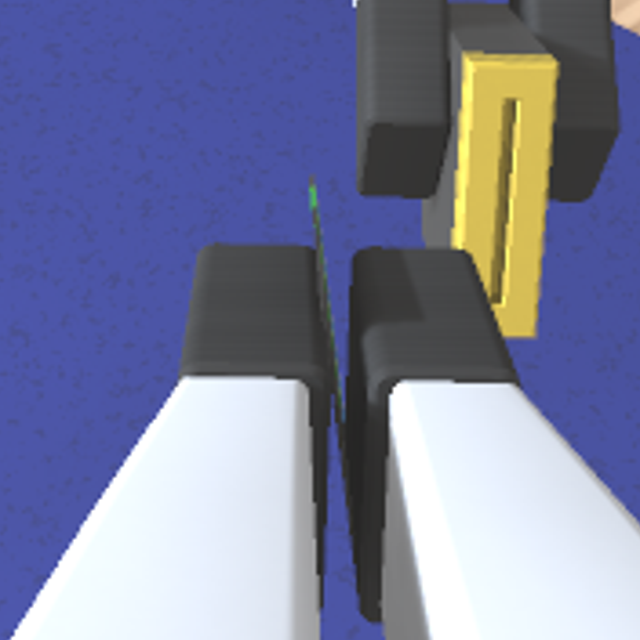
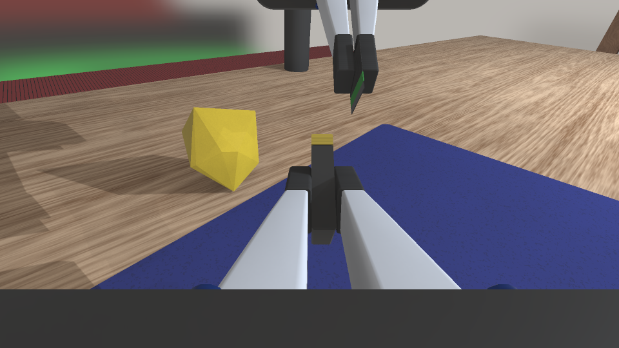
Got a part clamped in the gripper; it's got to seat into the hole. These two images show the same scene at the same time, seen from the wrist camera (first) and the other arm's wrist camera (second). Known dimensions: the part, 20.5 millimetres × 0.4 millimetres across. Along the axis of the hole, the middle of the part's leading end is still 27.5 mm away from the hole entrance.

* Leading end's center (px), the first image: [326, 292]
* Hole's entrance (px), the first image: [504, 205]
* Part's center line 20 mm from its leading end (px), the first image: [334, 380]
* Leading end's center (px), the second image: [357, 102]
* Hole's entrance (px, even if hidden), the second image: [320, 150]
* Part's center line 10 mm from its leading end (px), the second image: [356, 86]
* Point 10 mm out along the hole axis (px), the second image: [320, 132]
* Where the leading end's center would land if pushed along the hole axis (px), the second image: [361, 151]
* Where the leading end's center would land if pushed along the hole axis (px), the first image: [318, 202]
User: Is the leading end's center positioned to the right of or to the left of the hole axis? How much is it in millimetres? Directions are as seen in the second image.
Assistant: Right, 18 mm
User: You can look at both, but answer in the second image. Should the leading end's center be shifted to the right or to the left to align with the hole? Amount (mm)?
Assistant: Left, 18 mm
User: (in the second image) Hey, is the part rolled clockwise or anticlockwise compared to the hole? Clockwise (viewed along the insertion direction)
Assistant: Anticlockwise
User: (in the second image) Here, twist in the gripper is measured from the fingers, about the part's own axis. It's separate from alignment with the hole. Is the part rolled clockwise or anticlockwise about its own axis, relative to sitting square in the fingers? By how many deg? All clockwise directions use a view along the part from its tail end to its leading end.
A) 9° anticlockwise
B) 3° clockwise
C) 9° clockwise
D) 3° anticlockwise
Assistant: A
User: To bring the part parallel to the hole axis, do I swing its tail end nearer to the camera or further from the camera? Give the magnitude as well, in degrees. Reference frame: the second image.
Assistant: Further, 1°
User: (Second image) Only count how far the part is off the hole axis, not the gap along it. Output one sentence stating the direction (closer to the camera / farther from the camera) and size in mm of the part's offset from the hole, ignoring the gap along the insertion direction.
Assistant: The part is 3 mm farther from the camera.
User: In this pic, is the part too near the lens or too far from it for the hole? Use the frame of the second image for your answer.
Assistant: Too far
